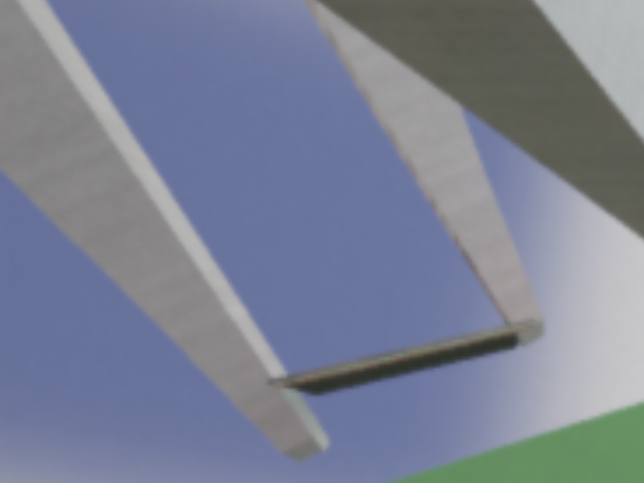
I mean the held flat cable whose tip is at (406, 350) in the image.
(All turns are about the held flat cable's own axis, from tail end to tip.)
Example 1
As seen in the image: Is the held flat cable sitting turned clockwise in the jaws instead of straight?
yes

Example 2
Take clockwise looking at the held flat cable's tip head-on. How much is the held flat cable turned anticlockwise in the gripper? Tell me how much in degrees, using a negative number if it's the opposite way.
-15

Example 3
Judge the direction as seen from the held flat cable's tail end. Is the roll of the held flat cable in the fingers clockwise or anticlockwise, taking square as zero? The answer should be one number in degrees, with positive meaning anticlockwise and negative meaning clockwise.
15

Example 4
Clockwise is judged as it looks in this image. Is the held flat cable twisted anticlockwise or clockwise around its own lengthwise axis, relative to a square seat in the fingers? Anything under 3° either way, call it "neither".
clockwise
